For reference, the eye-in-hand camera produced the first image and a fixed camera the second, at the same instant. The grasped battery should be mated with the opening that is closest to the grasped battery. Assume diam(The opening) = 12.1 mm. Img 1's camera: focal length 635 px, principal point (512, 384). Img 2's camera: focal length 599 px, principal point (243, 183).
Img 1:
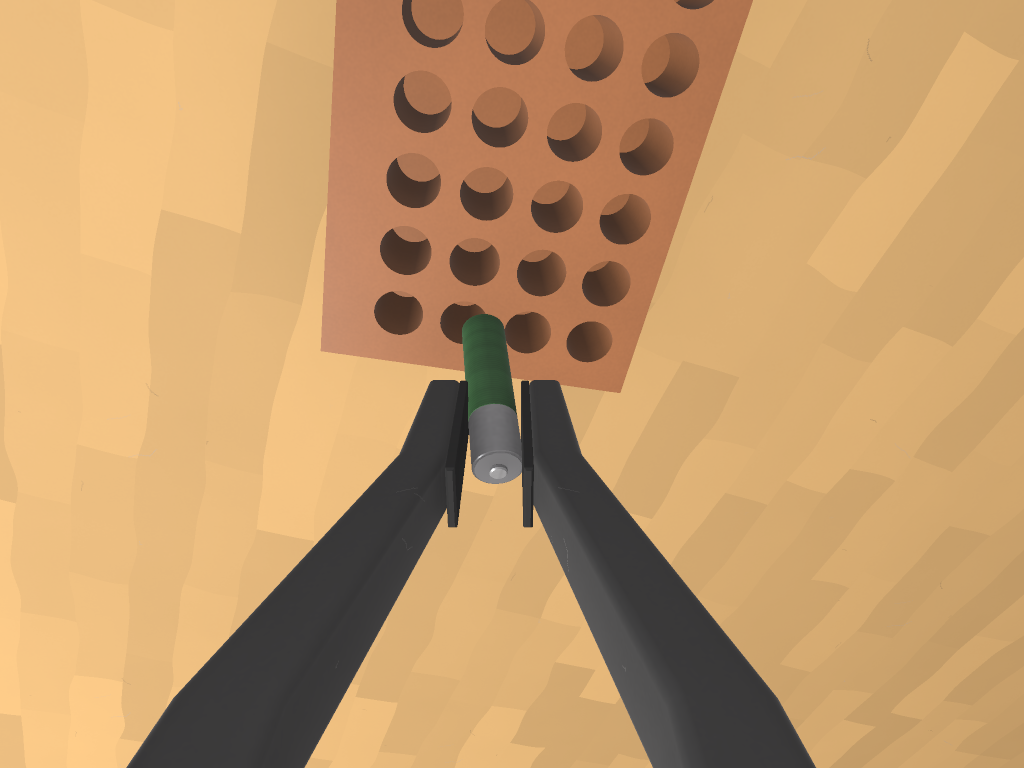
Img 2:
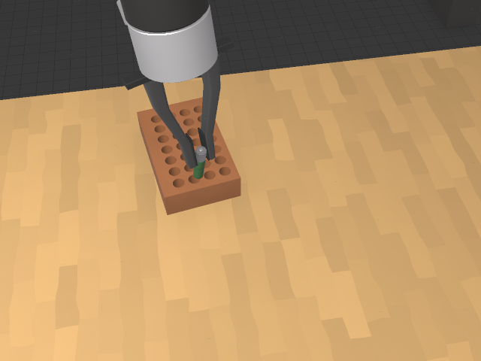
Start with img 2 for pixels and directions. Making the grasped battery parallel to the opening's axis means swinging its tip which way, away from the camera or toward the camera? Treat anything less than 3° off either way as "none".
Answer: Toward
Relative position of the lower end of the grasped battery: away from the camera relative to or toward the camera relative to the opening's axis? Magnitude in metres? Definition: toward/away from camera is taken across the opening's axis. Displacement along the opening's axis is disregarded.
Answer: Away, 0.0018 m
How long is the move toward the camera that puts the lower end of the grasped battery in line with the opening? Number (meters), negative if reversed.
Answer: 0.0018
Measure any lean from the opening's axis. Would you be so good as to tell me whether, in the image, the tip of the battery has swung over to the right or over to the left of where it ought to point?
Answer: It has swung 7° over to the left.
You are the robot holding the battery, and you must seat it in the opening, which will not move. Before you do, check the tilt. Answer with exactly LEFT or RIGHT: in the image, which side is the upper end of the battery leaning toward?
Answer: RIGHT
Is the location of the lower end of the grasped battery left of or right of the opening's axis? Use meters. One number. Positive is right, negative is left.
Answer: 0.0044
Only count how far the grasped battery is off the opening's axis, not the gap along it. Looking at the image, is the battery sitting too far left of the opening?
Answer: No
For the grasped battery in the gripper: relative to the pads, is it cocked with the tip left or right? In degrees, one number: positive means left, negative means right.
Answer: 6
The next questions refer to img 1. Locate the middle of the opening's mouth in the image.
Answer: (464, 323)
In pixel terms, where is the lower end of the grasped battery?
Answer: (483, 330)
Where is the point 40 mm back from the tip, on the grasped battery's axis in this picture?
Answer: (496, 453)
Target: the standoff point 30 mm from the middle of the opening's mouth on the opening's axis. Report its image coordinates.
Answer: (462, 386)
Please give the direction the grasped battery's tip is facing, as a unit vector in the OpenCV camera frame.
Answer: [-0.10, -0.68, 0.72]
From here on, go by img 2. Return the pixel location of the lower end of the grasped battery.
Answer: (198, 174)
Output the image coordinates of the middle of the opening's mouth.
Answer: (194, 179)
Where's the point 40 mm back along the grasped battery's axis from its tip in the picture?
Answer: (201, 152)
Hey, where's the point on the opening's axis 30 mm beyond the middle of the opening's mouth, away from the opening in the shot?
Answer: (192, 159)
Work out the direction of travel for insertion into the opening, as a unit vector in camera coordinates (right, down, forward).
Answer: [0.01, 0.64, 0.76]
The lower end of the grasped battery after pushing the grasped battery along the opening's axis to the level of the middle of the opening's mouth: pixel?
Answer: (198, 177)
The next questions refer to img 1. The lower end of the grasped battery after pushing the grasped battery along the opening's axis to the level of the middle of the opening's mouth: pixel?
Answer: (482, 322)
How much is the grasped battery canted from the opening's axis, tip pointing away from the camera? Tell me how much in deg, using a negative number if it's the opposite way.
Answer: -11
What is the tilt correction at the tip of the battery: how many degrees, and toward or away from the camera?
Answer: 11° away from the camera
